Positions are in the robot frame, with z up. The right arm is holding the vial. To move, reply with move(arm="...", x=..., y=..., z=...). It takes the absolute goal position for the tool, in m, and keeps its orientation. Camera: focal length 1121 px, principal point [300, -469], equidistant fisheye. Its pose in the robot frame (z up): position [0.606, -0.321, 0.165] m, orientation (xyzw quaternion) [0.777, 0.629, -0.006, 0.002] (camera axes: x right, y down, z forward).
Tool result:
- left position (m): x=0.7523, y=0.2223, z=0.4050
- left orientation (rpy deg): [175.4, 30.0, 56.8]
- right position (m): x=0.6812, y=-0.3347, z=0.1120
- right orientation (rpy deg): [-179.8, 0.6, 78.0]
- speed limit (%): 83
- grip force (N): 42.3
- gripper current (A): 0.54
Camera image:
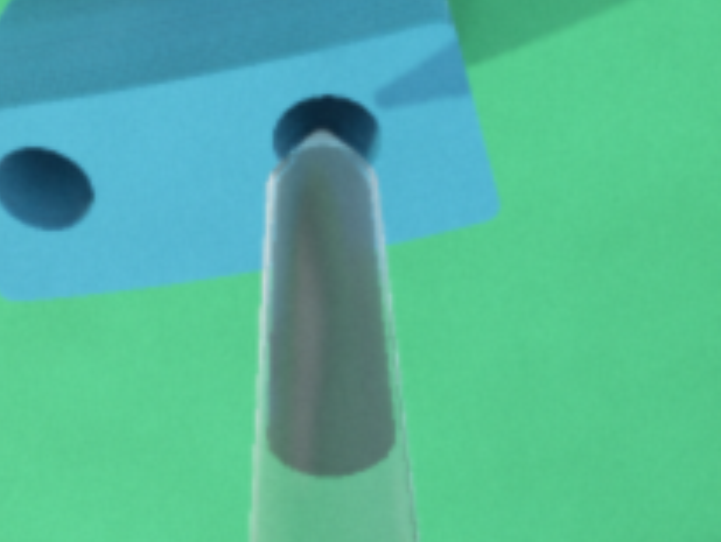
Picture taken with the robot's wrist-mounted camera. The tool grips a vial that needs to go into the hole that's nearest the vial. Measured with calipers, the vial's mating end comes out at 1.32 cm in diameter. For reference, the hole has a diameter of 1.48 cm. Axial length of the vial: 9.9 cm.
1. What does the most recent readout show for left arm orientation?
[175.4, 30.0, 56.8]
